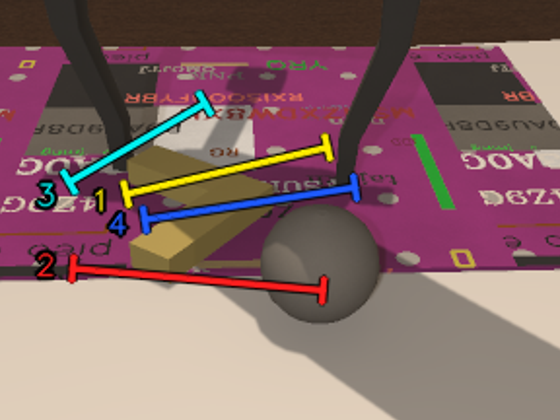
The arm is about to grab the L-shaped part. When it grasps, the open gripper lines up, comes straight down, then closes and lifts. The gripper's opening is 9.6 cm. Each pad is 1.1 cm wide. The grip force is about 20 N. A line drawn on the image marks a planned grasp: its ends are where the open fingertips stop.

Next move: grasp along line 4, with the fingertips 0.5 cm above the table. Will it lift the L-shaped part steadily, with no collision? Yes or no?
Yes
